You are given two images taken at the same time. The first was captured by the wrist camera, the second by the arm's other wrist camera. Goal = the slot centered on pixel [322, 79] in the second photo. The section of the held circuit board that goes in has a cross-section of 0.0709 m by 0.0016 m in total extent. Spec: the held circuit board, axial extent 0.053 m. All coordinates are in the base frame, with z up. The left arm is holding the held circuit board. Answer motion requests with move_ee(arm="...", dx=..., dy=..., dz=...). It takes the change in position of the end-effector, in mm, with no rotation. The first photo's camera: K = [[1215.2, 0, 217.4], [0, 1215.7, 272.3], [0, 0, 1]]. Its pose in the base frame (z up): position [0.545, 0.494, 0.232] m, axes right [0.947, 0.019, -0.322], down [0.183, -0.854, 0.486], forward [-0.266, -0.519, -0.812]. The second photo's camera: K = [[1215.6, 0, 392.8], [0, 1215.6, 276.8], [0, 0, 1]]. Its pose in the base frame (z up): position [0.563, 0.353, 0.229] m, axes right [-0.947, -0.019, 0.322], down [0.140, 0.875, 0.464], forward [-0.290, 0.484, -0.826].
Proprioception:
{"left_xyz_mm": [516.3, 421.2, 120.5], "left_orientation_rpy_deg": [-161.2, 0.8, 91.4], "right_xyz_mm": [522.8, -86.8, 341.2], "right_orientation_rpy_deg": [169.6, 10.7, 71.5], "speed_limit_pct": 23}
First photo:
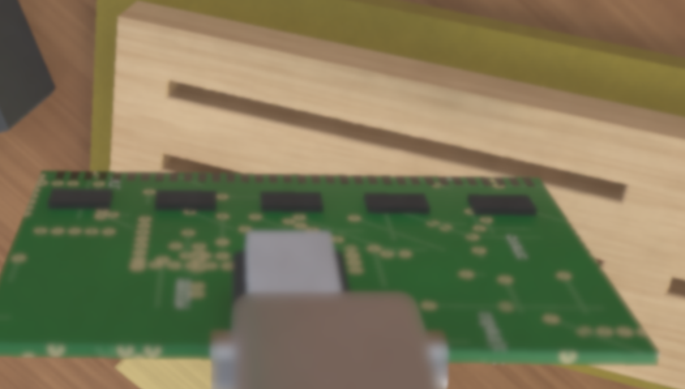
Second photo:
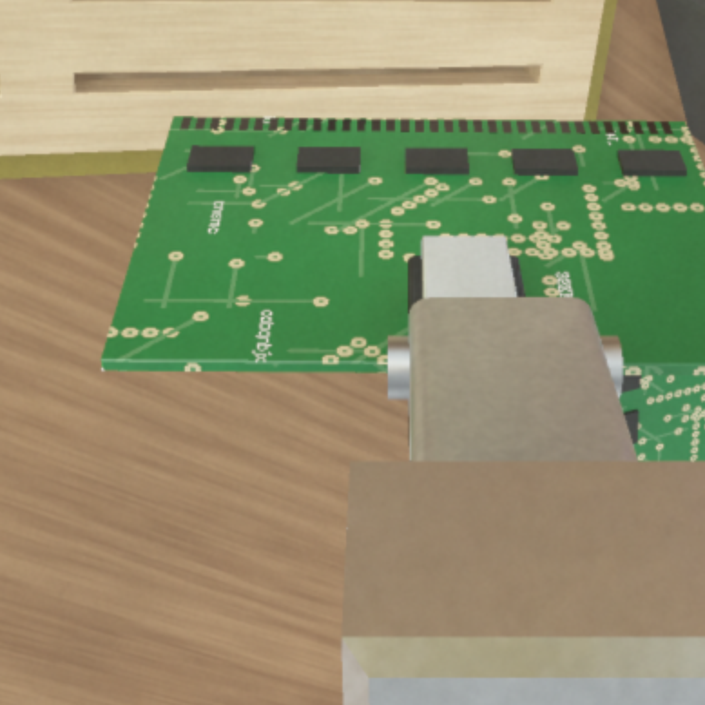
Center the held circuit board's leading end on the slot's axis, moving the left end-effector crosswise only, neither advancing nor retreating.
move_ee(arm="left", dx=9.9, dy=-0.6, dz=0.0)

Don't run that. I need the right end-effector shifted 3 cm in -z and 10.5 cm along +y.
move_ee(arm="right", dx=0.0, dy=105.0, dz=-30.0)
